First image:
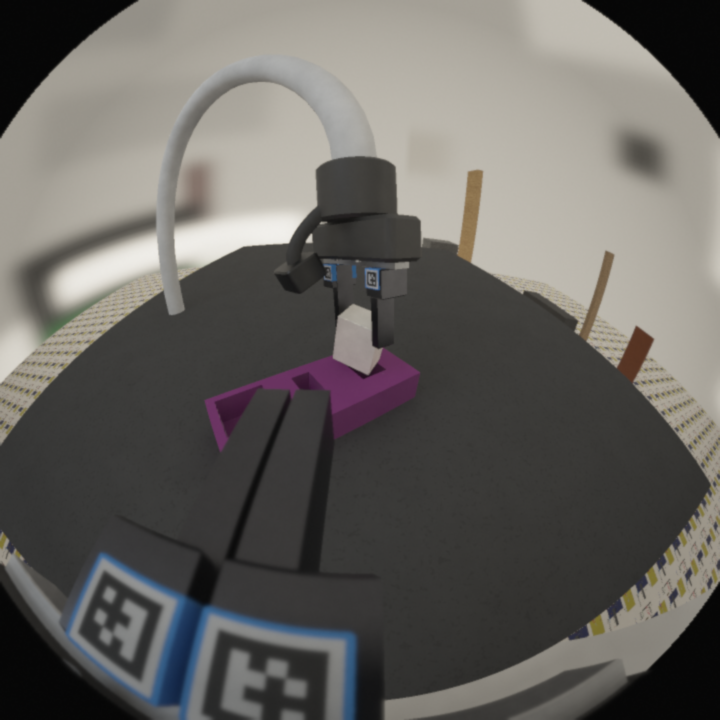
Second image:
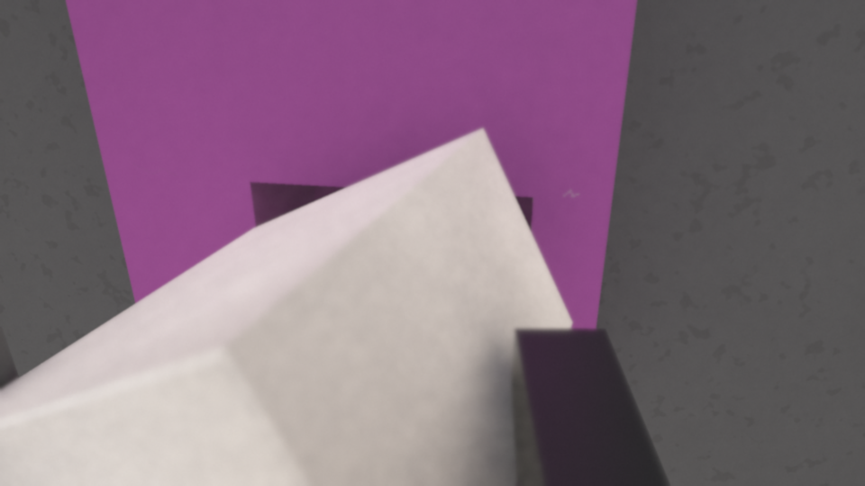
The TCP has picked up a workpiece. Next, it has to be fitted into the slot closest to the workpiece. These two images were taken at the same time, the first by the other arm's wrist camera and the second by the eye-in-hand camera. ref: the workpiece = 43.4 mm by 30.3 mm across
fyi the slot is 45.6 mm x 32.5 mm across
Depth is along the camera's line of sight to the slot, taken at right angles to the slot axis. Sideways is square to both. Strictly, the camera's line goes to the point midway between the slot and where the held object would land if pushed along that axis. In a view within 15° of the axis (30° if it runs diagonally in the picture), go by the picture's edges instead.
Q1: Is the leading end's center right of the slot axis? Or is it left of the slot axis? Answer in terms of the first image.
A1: left
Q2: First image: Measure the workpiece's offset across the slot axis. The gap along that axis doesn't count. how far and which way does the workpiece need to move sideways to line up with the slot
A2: 7.0 mm right
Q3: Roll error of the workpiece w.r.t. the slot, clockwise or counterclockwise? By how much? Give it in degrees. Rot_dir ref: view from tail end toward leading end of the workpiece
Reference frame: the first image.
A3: counterclockwise, 28°
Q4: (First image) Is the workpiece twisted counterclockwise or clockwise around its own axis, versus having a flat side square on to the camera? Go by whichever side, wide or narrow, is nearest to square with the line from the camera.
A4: clockwise
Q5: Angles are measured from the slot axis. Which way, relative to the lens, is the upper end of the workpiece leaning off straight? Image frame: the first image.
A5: Toward the lens
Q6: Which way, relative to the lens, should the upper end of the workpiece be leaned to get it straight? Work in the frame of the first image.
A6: Away from the lens
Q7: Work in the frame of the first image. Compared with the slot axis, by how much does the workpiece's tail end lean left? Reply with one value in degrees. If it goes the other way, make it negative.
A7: -7
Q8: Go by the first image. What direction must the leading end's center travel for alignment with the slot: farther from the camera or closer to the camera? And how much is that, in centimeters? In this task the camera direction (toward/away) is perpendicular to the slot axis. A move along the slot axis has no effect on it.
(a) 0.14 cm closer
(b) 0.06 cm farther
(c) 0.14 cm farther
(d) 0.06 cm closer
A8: b
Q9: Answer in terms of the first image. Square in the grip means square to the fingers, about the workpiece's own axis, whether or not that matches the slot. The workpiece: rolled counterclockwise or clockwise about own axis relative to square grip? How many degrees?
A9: counterclockwise, 28°
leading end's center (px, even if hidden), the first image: [356, 358]
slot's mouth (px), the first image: [362, 364]
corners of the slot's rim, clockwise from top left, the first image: [339, 359], [361, 351], [386, 369], [363, 379]
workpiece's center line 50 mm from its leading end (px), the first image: [364, 322]
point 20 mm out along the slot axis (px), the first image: [363, 349]
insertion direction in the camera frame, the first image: [-0.05, 0.84, 0.55]
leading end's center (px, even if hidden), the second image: [403, 270]
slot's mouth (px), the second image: [390, 280]
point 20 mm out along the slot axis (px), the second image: [360, 346]
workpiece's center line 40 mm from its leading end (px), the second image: [250, 436]
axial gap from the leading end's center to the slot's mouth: 0.72 cm
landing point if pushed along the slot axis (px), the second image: [412, 250]
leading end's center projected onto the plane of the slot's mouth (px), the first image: [356, 364]
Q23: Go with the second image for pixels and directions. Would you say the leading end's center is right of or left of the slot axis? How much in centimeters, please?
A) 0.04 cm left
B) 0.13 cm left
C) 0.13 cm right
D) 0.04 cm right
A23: C
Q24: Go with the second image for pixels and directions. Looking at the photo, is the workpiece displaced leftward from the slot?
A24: No
